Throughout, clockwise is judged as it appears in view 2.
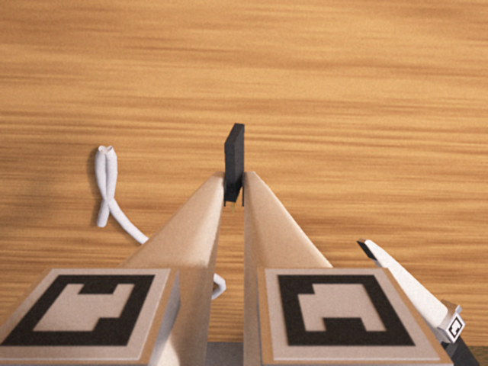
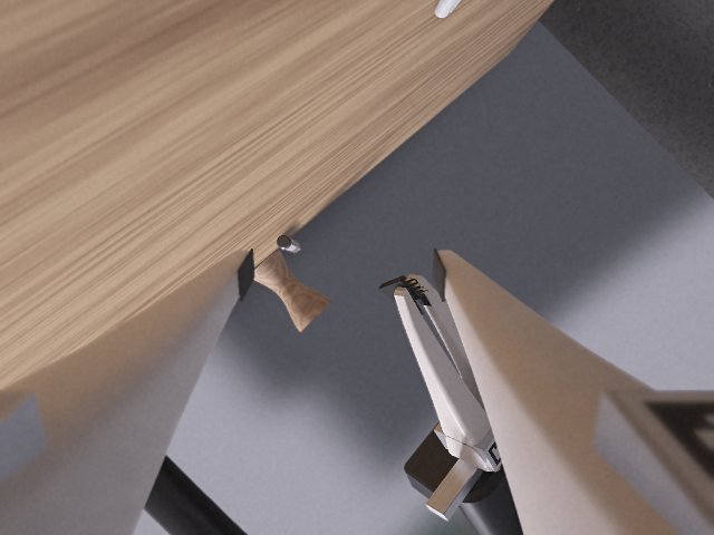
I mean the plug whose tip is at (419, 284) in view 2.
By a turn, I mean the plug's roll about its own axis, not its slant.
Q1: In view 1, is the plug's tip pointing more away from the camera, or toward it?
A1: Away
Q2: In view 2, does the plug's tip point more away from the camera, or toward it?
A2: Toward
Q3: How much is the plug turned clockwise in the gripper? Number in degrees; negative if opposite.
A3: -13
